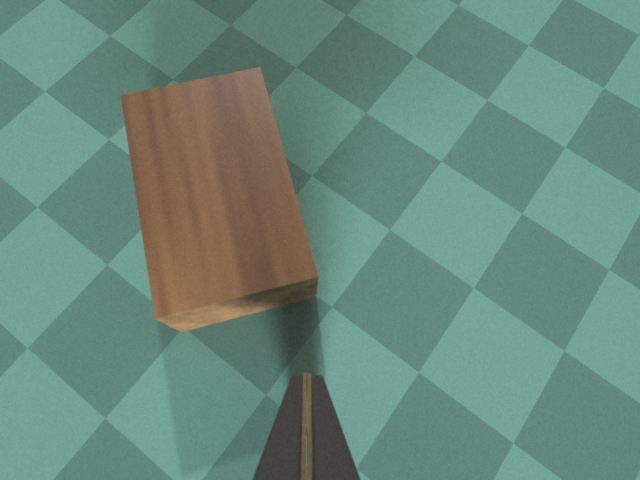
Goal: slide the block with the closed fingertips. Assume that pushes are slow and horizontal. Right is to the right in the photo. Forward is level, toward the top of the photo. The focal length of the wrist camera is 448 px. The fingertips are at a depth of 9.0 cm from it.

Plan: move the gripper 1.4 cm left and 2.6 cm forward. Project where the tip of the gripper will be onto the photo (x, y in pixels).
(243, 281)

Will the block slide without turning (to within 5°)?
Yes

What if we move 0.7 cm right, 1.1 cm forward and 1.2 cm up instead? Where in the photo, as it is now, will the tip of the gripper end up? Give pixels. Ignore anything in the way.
(344, 345)

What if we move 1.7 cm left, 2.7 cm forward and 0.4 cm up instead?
(226, 272)
